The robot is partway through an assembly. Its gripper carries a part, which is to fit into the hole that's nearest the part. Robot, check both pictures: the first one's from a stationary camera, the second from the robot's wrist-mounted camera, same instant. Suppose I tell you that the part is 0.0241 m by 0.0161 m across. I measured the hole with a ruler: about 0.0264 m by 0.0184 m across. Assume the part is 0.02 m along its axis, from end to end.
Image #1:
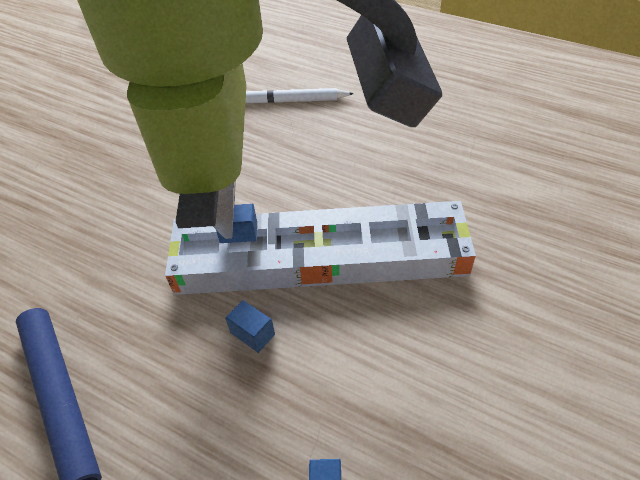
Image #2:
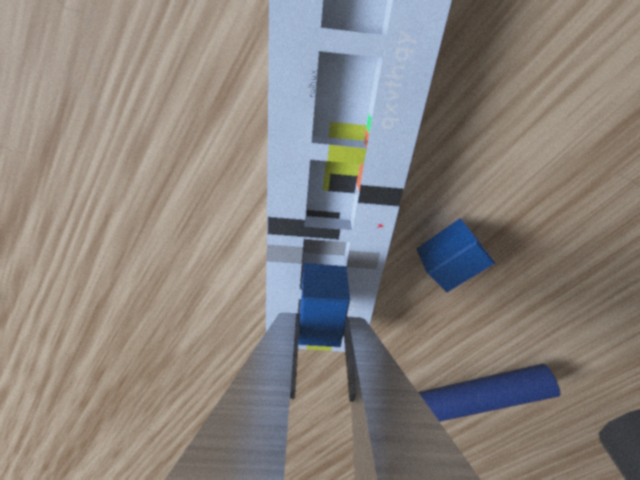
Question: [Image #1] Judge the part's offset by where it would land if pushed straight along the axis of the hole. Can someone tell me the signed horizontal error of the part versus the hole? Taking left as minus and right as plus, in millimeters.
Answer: -4 mm

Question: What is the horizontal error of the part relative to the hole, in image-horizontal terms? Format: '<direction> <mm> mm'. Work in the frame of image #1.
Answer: left 4 mm

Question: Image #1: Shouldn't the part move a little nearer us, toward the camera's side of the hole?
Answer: Yes

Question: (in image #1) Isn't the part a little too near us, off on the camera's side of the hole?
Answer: No
